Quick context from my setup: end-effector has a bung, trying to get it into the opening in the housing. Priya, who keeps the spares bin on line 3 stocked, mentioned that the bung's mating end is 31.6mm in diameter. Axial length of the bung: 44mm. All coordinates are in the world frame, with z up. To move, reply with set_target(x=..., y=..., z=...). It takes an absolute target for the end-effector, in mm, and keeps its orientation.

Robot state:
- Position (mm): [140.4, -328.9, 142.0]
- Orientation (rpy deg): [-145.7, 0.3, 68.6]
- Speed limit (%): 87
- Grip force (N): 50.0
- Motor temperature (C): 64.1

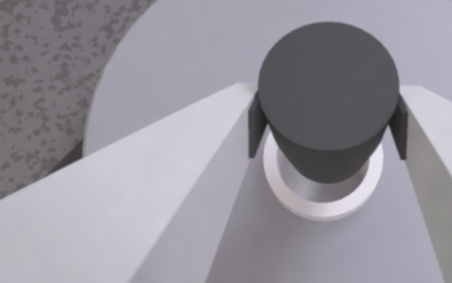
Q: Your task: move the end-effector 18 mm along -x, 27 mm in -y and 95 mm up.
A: set_target(x=122.4, y=-355.9, z=237.0)
